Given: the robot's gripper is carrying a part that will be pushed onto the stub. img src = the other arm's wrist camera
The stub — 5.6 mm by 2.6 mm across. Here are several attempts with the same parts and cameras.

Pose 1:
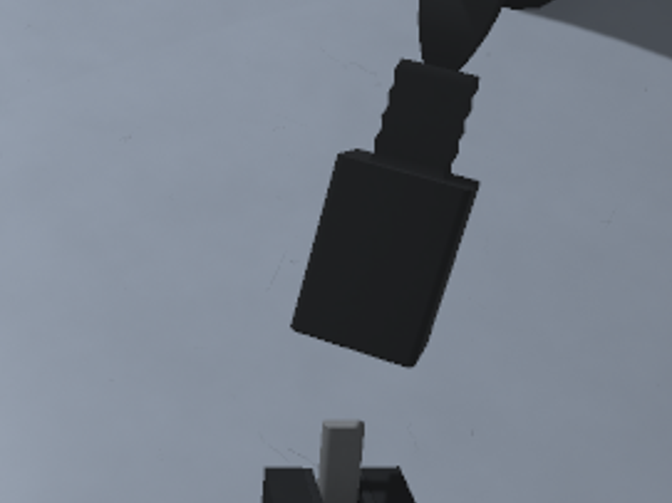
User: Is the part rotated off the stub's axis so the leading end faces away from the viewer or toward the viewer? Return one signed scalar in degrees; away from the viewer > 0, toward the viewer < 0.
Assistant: -3
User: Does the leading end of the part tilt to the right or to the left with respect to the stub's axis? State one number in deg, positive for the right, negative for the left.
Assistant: -11
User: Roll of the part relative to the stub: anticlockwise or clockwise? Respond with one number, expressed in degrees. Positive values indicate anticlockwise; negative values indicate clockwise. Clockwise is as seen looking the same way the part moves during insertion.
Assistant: -25

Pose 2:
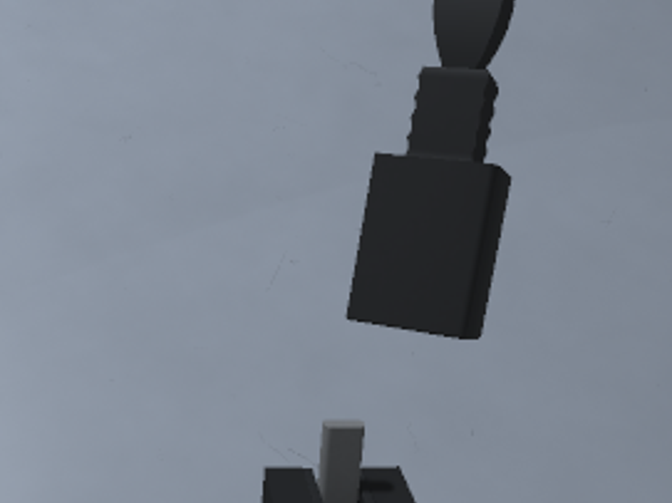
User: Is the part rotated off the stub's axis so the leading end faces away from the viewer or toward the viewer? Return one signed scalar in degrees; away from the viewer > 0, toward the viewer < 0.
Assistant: -16
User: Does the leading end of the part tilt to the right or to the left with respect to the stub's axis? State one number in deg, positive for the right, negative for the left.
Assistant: -4
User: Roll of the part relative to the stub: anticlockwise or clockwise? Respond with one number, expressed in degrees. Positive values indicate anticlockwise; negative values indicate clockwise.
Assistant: -31

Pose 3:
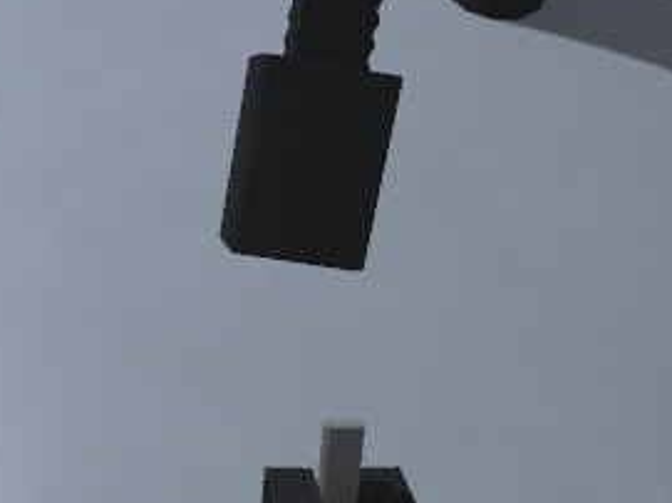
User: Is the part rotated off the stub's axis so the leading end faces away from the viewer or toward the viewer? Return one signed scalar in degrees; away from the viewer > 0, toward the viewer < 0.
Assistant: -7
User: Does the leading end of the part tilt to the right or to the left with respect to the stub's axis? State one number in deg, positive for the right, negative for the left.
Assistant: -7
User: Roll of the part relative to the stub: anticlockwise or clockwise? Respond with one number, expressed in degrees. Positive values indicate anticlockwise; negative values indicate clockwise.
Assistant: 0

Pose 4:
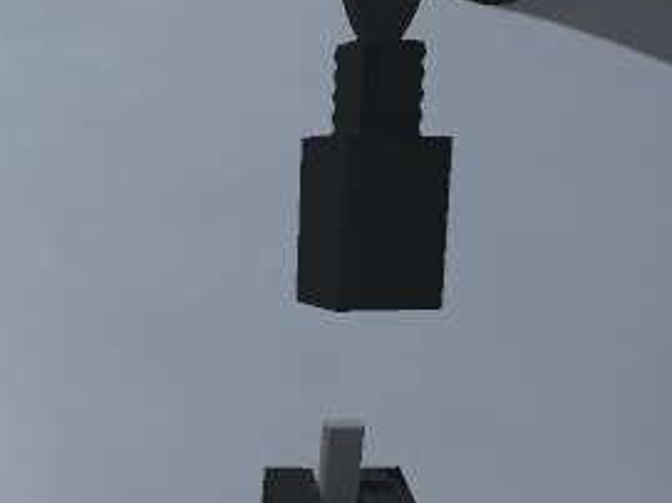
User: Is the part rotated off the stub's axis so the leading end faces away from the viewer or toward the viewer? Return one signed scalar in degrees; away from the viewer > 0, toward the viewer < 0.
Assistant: -10
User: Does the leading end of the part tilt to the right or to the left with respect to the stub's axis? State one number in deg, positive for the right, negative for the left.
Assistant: 3
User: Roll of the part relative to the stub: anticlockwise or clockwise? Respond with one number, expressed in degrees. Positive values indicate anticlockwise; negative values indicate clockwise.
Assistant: 13

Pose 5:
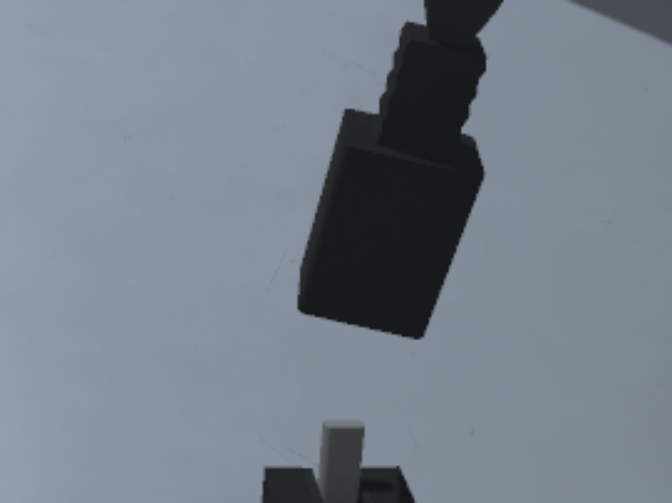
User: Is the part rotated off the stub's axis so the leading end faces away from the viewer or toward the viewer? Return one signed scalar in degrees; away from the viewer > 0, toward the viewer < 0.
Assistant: 12
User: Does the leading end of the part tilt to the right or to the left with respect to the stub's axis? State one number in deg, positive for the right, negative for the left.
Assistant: -11
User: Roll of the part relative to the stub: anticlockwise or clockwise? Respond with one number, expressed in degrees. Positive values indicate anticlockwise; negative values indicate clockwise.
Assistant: -10

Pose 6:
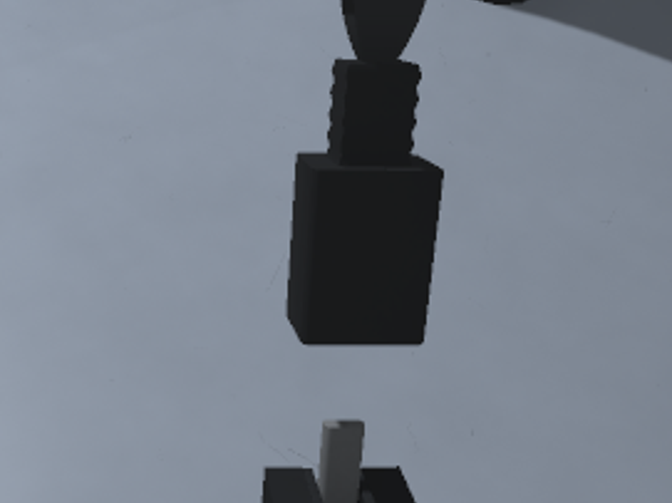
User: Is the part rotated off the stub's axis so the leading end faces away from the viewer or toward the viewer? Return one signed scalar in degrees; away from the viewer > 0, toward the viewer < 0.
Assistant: 0
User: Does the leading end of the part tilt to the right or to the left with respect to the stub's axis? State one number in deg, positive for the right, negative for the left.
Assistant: 0
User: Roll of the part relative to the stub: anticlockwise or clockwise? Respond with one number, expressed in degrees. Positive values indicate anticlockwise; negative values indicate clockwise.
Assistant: 0

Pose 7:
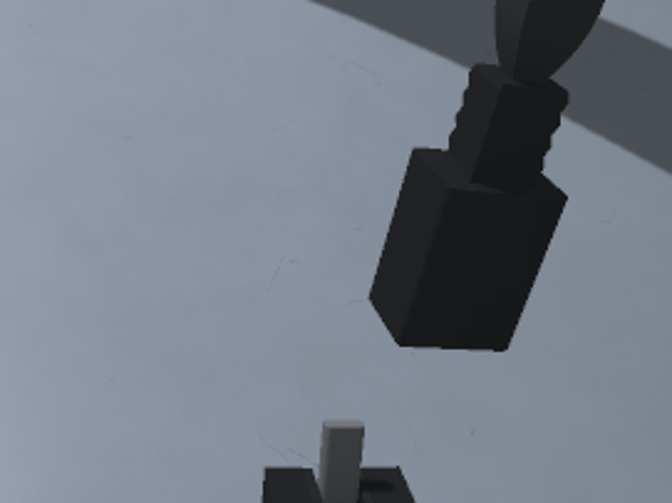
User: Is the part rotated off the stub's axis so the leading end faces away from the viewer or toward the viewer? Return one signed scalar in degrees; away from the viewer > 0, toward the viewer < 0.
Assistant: 10
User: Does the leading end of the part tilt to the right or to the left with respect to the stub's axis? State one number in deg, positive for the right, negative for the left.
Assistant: -10
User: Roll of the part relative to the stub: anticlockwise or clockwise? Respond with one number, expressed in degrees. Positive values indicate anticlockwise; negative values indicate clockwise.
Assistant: 7
